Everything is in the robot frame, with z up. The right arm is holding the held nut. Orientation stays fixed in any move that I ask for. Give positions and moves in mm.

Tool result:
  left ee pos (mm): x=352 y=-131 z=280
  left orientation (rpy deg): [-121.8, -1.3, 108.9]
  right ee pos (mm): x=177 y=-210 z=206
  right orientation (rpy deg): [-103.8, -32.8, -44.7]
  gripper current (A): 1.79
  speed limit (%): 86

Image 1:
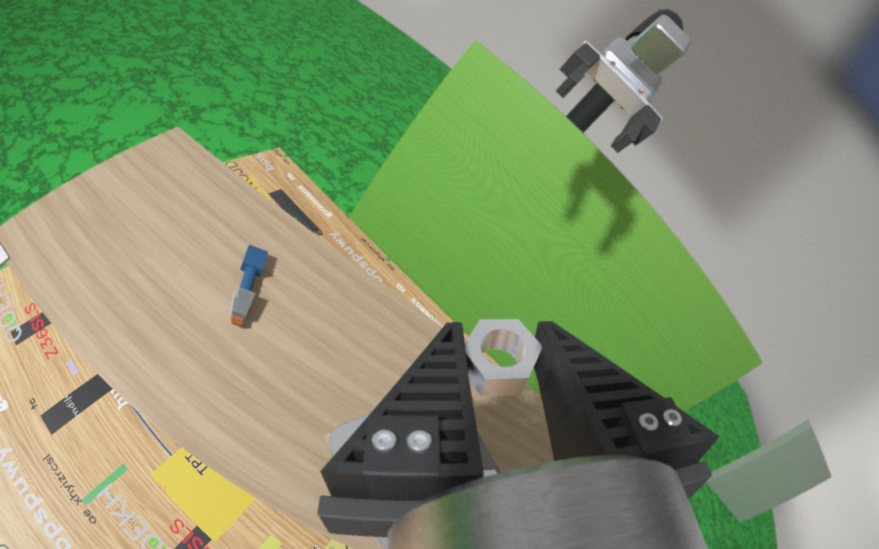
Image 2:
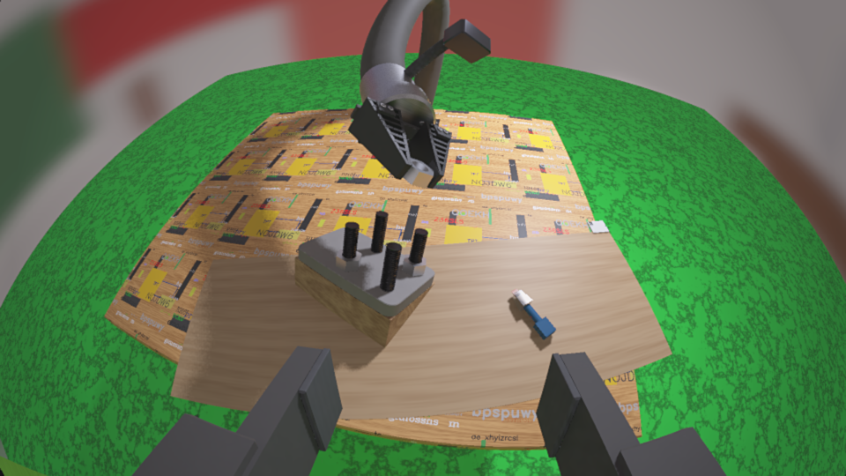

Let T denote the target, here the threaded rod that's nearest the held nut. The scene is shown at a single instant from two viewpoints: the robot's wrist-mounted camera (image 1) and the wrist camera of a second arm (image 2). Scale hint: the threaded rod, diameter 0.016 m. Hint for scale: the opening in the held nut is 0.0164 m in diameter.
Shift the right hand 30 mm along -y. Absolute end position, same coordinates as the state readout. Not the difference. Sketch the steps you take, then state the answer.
Now at x=177 y=-210 z=206
Move by x=0 y=-30 z=0
x: 177 + 0 = 177
y: -210 - 30 = -240
z: 206 + 0 = 206
=> x=177 y=-240 z=206
